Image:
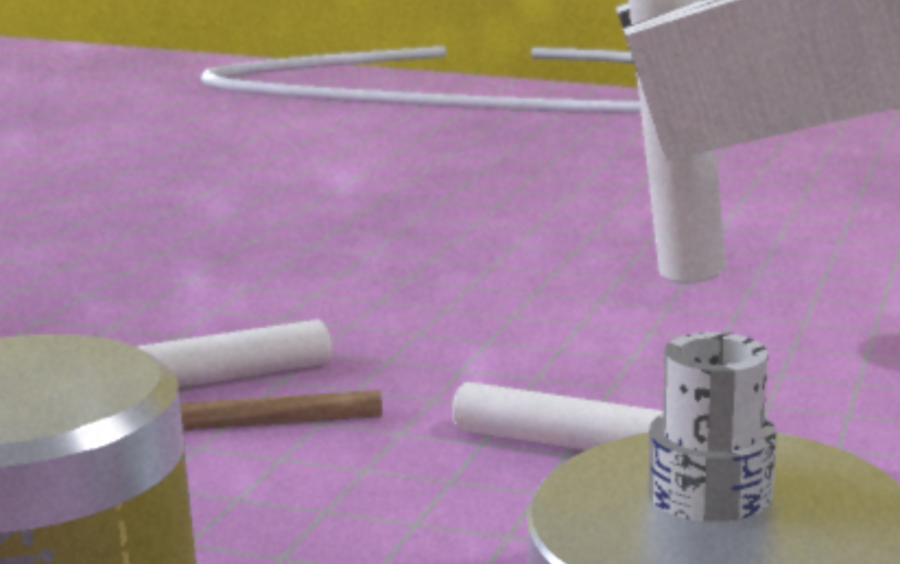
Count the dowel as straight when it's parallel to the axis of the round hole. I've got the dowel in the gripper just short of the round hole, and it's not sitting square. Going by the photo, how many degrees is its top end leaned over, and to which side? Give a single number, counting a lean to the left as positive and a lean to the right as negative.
7°

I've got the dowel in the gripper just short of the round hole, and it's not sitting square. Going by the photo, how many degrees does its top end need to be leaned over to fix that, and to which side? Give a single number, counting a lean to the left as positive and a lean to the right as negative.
-7°

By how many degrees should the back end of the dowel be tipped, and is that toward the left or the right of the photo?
7°, toward the right.

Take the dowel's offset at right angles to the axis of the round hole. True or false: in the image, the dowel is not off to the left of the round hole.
False

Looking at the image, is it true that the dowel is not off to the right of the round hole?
Yes
